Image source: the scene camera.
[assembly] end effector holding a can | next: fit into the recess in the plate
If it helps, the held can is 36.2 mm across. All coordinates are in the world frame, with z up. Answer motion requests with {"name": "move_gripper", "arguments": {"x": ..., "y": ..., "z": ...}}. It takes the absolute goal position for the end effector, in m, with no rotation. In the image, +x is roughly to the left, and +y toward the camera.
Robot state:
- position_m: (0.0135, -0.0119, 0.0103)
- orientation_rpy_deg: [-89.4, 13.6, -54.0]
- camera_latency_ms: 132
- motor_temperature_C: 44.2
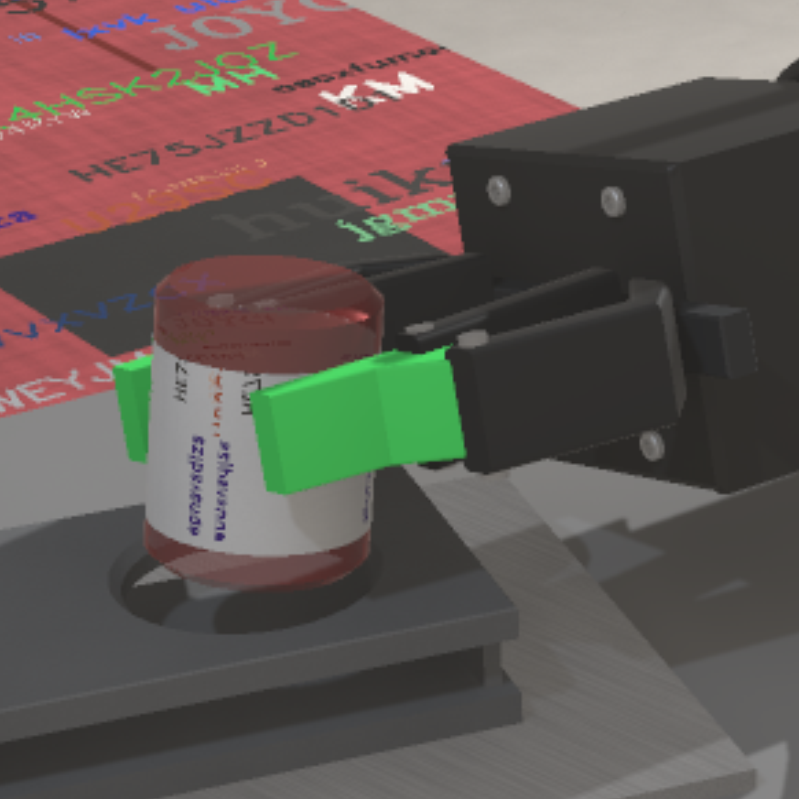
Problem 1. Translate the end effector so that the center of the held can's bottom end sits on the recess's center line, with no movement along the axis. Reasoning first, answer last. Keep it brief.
Now at (0.0135, -0.0119, 0.0103)
Move by (0.0022, -0.0034, 0.0000)
x: 0.0135 + 0.0022 = 0.0157
y: -0.0119 - 0.0034 = -0.0153
z: 0.0103 + 0.0000 = 0.0103
So: {"name": "move_gripper", "arguments": {"x": 0.0157, "y": -0.0153, "z": 0.0103}}
